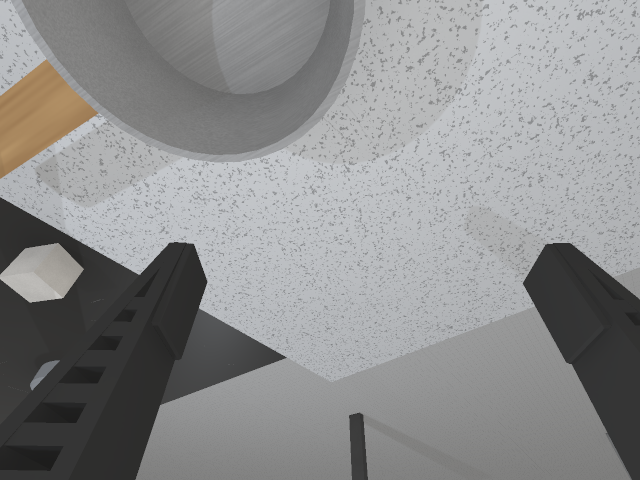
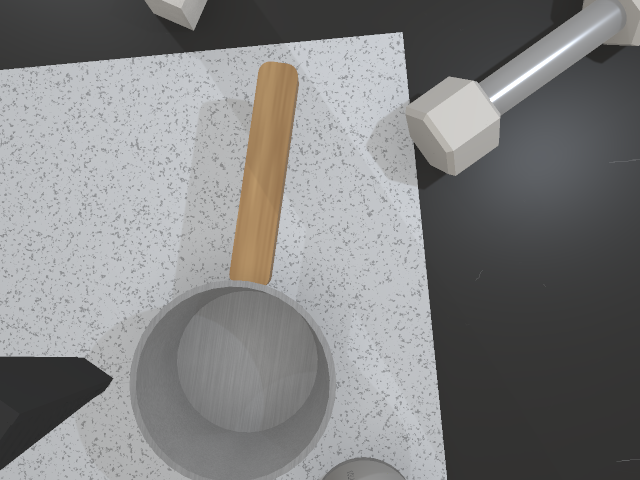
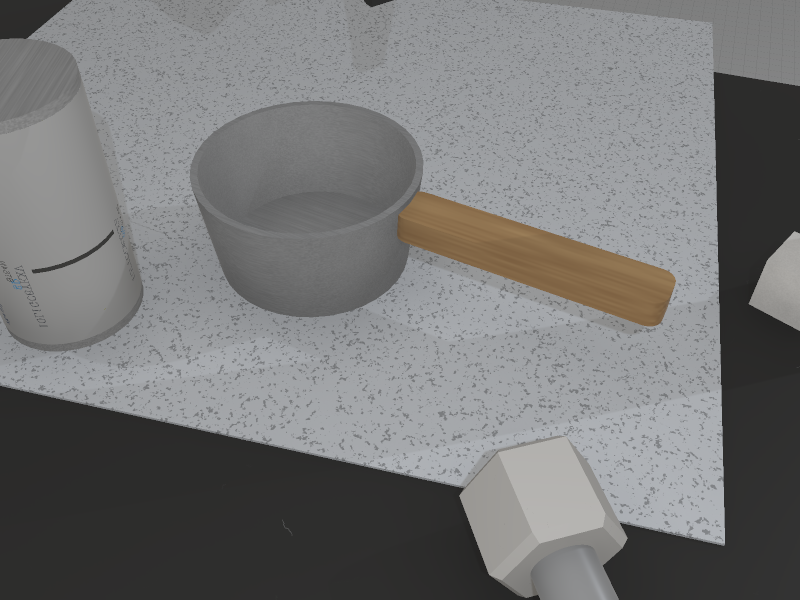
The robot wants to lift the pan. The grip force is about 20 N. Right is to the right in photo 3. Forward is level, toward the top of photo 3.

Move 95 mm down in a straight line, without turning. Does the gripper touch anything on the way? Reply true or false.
true
